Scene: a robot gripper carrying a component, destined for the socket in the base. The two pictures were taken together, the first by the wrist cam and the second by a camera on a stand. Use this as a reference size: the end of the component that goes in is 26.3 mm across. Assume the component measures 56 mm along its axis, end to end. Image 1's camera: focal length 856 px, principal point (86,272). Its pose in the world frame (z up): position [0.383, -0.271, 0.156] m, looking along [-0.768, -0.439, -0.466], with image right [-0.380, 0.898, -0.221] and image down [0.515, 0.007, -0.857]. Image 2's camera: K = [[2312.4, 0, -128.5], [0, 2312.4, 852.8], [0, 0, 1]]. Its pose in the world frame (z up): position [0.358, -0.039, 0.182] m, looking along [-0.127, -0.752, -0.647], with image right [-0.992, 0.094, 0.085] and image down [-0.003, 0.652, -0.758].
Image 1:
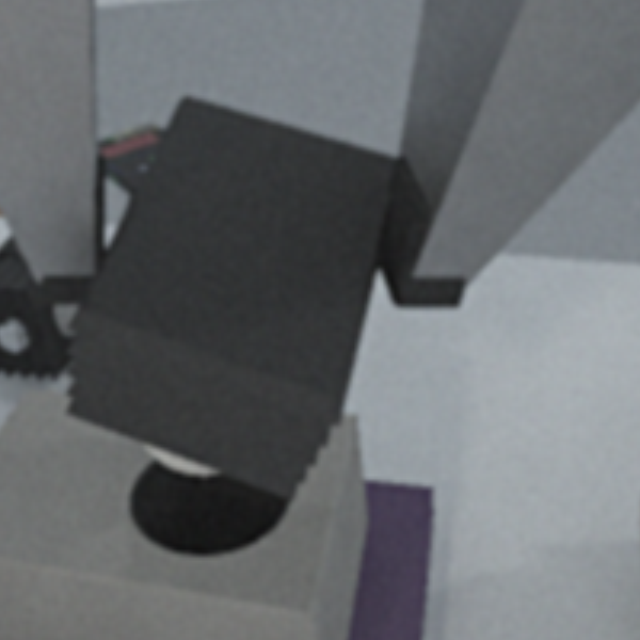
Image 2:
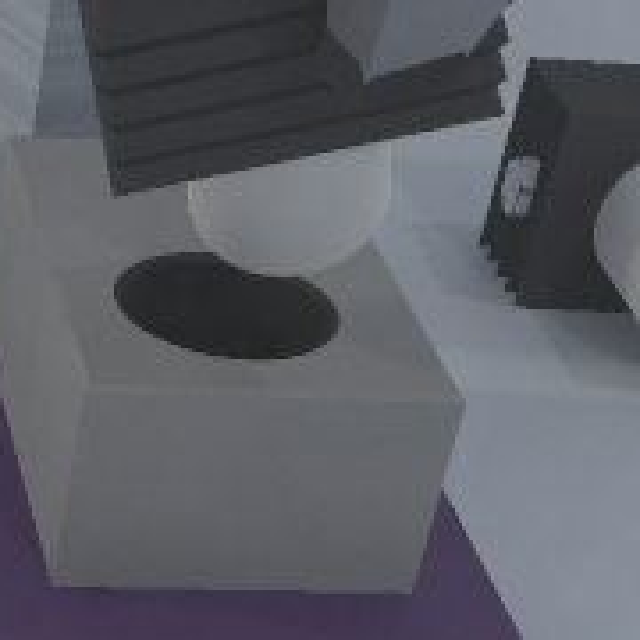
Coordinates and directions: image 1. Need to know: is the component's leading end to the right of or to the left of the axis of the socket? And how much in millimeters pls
1.0 mm right
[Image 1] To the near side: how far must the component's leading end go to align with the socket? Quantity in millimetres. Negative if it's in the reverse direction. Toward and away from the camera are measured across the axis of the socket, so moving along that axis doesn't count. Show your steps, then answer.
Image 1: bottom at (197,411), socket at (208,492)
Image 2: bottom at (290,200), socket at (226,304)
Let g be the gap along the axis, d the offset away from image 1's camera, and s the offset to the right in image 1
s ≈ 1.0 mm
In image 1 it looks 15.0 mm out along the axis: 0.73 g + 0.69 d = 15.0
In image 2 it looks 5.6 mm across the axis (right is positive): 0.75 d + 0.66 s = 5.6
Solving: g = 14.3 mm, d = 6.6 mm
=> 6.6
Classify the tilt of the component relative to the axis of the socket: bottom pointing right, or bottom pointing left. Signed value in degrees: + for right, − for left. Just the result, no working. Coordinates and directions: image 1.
-13
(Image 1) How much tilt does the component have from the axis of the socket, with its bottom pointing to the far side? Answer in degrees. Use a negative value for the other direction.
27
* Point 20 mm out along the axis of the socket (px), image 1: (191,411)
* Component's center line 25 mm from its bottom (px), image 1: (218,343)
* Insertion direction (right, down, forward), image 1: [0.22, 0.86, 0.47]
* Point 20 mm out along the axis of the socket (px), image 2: (254,165)
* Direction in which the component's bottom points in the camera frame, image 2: [0.20, 0.41, 0.89]
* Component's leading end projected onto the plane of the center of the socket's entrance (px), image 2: (268,300)
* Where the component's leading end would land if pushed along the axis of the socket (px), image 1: (209,469)
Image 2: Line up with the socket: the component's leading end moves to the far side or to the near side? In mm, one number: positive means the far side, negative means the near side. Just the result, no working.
-3.6
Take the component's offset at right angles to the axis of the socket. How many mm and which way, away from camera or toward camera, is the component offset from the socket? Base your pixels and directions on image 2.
3.6 mm away from the camera.
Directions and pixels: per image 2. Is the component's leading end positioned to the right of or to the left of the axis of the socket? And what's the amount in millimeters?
5.5 mm right
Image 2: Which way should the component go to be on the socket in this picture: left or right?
left
